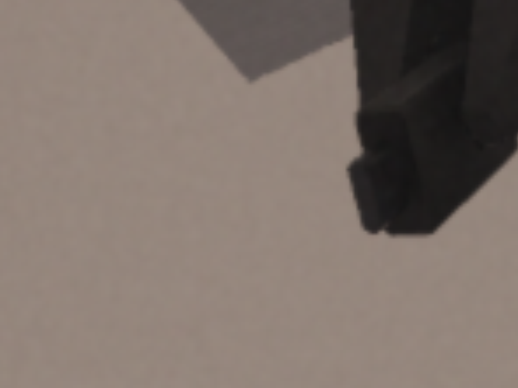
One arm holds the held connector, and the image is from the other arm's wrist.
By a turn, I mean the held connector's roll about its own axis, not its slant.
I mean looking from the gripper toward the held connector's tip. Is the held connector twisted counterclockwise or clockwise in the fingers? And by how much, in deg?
14° counterclockwise
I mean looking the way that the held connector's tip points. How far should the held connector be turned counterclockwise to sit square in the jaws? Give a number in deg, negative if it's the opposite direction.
-14
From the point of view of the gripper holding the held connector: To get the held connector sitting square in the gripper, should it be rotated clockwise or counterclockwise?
clockwise
